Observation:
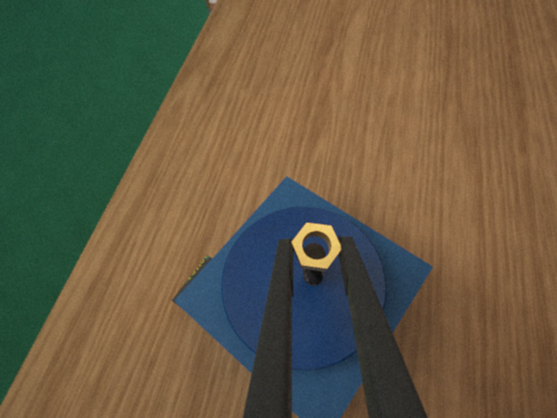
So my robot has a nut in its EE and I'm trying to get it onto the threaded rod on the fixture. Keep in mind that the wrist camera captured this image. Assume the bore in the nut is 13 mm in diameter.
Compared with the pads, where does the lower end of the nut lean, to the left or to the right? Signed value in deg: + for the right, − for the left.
-3
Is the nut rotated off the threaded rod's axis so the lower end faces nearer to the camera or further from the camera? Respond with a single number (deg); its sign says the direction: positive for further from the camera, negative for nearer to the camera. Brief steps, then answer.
If it were straight, the nut would be seen about 21° from end-on
It's seen about 12° from end-on
Its tail end leans 21 - 12 = 9° nearer to the camera, so its lower end points further from the camera
Final answer: 9
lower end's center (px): (315, 249)
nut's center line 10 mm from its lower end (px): (316, 245)
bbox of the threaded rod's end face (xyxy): [302, 242, 325, 264]
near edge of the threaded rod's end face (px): (313, 264)
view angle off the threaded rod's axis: 20°
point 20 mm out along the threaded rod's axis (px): (314, 237)
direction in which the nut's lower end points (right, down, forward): [0.04, 0.31, 0.95]
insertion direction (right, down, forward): [0.09, 0.47, 0.88]
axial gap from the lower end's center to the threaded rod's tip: 8.3 mm
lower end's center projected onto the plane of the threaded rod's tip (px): (314, 255)
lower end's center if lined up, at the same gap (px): (313, 247)
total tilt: 10°
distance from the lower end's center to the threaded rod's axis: 1.2 mm
